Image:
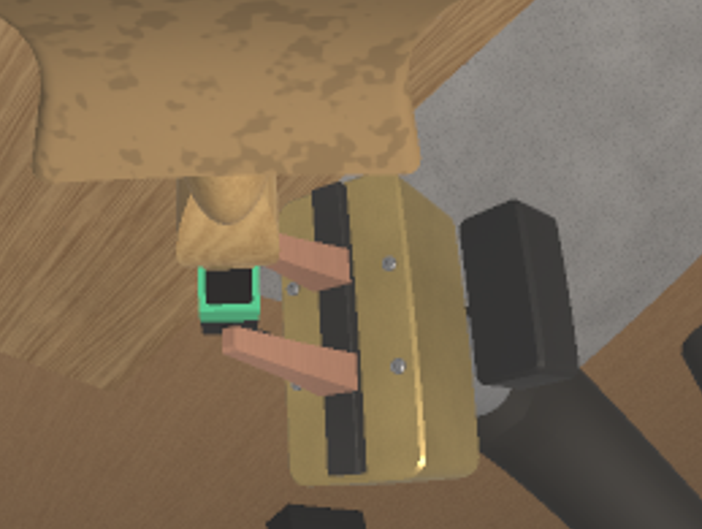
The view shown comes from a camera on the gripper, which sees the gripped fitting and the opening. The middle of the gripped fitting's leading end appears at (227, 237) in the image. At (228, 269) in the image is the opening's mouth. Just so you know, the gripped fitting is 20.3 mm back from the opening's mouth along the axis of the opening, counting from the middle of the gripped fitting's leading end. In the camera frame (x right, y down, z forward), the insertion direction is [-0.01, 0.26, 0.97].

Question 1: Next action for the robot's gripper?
It's lined up and straight, so slide it straight in.
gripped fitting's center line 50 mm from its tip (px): (225, 116)
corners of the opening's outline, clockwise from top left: (204, 235), (250, 234), (253, 303), (205, 304)
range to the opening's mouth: 17.2 cm
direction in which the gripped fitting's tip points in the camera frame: [-0.01, 0.26, 0.97]
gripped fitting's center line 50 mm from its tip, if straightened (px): (225, 116)
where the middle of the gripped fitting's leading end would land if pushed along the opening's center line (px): (228, 268)
